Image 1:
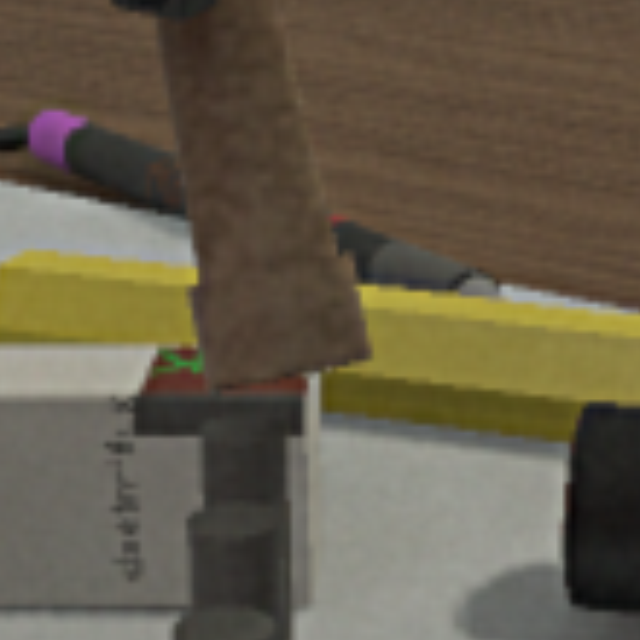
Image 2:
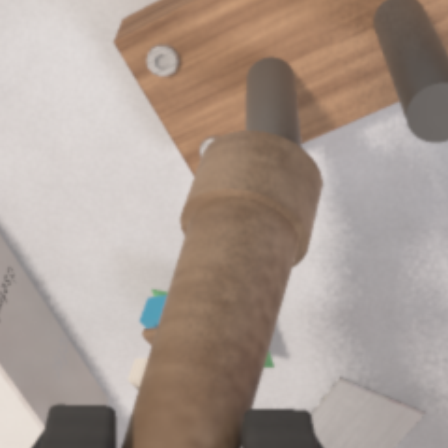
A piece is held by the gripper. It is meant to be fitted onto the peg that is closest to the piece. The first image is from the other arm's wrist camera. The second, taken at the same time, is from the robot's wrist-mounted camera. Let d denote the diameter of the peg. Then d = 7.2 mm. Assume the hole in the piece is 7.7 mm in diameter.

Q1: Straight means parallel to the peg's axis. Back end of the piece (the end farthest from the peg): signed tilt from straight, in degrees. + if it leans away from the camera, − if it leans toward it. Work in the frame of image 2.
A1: 17°

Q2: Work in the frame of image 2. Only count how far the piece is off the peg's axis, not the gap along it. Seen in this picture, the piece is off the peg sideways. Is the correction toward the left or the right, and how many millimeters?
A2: Toward the right, 2 mm

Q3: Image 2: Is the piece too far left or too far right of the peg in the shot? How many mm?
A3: Left, 2 mm

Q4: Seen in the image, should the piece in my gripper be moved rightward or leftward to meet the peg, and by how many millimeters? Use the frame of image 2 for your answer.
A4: Rightward, 2 mm

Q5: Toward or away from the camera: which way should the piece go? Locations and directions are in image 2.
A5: Away from the camera

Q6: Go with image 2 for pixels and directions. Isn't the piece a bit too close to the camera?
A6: Yes

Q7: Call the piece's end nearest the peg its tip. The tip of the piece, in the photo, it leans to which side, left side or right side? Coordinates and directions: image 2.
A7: right
